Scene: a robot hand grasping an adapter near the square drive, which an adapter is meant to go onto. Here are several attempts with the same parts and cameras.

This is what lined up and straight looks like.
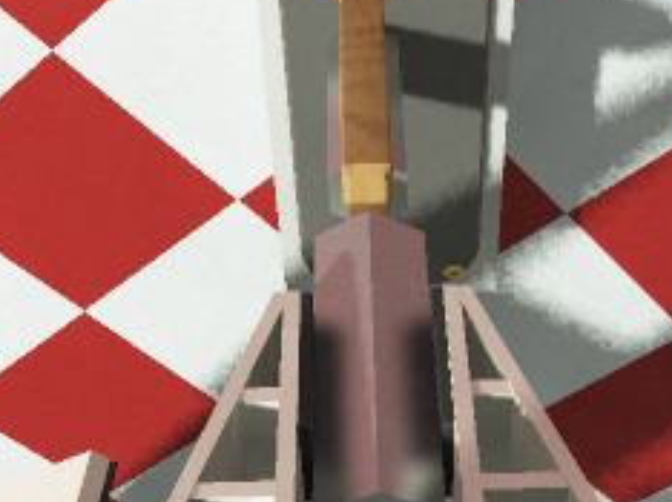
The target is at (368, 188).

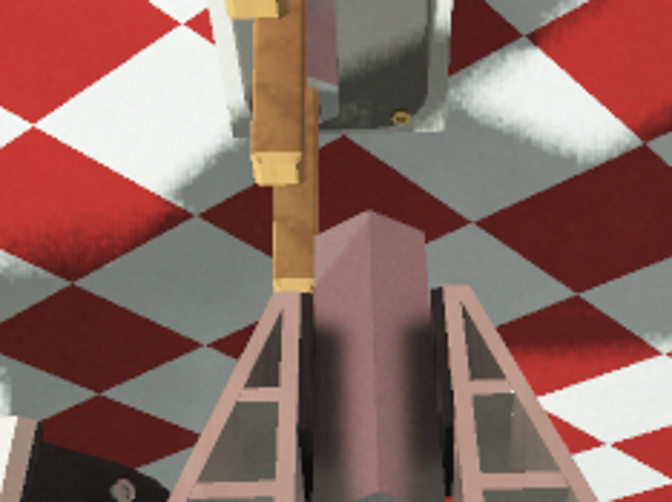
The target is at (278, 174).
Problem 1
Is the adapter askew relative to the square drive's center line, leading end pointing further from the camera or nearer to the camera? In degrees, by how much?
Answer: Further, 15.7°
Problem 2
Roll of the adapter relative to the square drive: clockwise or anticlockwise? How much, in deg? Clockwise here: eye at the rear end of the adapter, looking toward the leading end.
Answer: 0.0°
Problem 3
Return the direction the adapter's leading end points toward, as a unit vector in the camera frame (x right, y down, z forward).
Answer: [-0.01, -0.72, 0.70]
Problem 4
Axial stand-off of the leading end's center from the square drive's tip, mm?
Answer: 12 mm

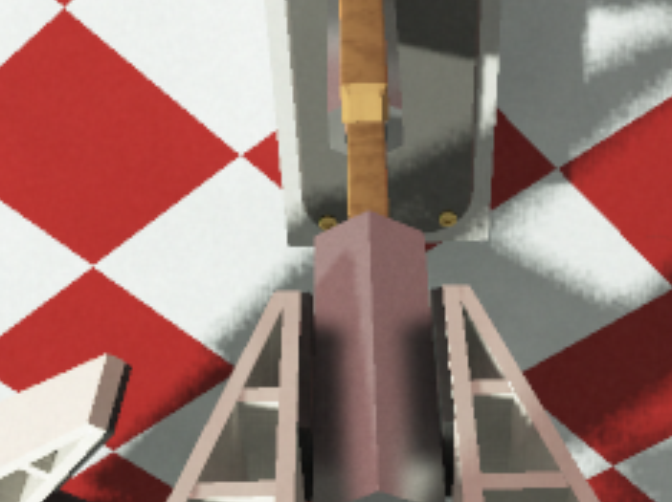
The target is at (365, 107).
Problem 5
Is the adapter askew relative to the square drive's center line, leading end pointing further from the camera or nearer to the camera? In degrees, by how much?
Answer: Further, 0.1°
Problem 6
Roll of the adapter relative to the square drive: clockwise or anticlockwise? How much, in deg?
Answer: 0.0°
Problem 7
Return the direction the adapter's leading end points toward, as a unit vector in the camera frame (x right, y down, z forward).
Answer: [-0.01, -0.71, 0.70]
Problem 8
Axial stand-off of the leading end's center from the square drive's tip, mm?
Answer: 29 mm

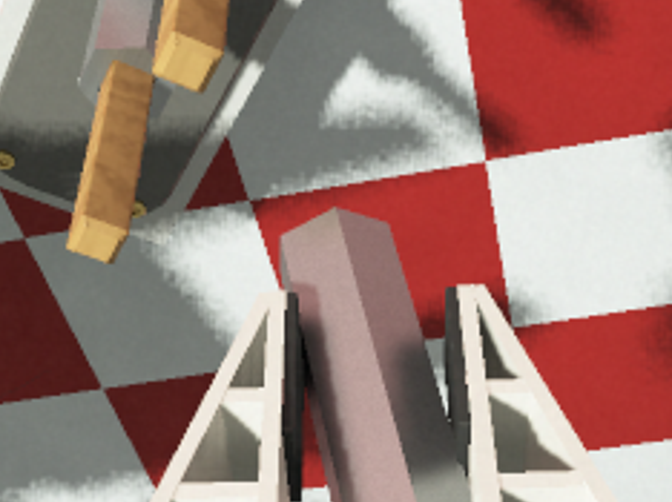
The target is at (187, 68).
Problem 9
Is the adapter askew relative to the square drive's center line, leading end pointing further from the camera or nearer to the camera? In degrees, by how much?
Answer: Nearer, 4.4°
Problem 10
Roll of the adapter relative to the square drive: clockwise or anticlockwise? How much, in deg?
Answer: Anticlockwise, 26.3°
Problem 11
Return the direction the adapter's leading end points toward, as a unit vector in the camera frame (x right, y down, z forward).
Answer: [-0.20, -0.76, 0.62]
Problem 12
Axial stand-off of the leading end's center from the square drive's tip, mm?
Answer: 10 mm

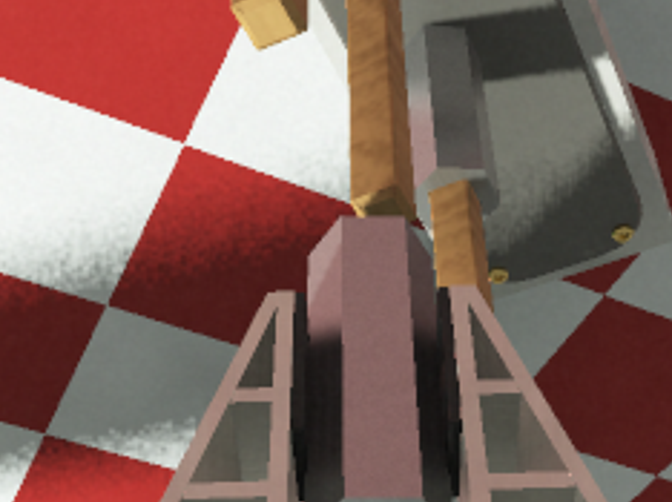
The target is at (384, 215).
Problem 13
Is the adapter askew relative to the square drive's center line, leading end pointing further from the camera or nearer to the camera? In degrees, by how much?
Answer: 0.0°
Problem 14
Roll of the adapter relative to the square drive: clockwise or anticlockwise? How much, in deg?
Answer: Anticlockwise, 2.7°
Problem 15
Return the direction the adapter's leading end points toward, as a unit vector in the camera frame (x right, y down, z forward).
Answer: [-0.01, -0.72, 0.70]
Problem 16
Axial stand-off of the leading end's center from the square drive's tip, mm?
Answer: 7 mm

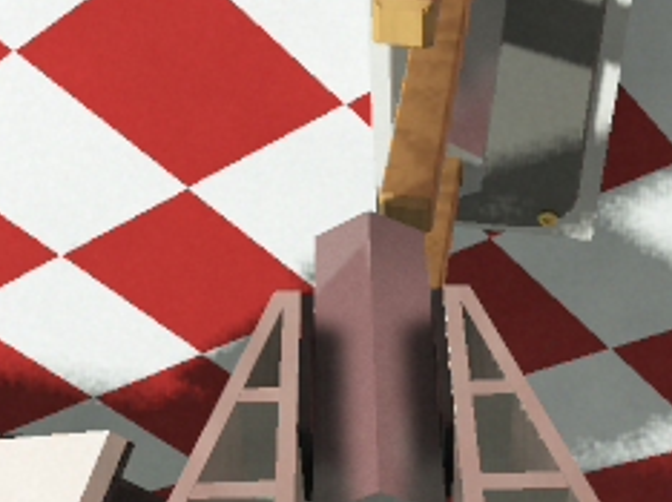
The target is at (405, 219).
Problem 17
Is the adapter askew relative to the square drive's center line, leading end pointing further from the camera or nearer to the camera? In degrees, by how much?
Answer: Further, 10.7°
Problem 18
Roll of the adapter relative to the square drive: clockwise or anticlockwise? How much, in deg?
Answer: 0.0°
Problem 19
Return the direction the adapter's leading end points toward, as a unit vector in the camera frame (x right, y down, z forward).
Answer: [-0.01, -0.72, 0.70]
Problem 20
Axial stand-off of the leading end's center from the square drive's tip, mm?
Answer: 6 mm

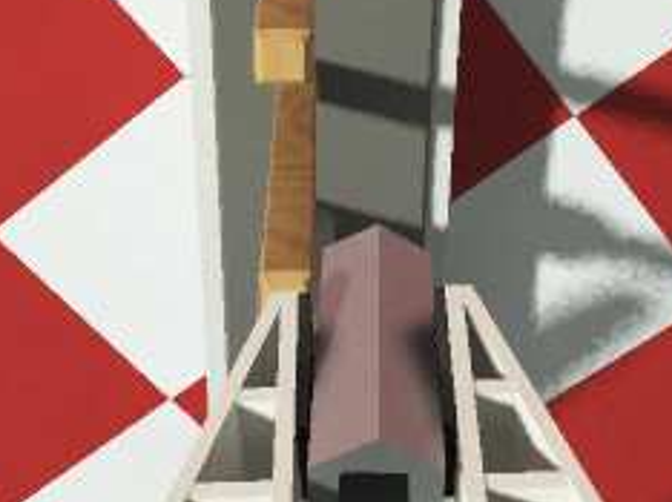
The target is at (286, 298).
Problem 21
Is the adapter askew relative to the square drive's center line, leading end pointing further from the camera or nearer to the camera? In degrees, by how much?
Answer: Nearer, 1.9°
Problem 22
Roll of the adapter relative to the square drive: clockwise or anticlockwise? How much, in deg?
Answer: Clockwise, 1.6°
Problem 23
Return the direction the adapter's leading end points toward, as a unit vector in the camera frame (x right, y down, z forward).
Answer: [0.02, -0.55, 0.83]
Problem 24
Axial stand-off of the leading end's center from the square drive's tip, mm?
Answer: 0 mm
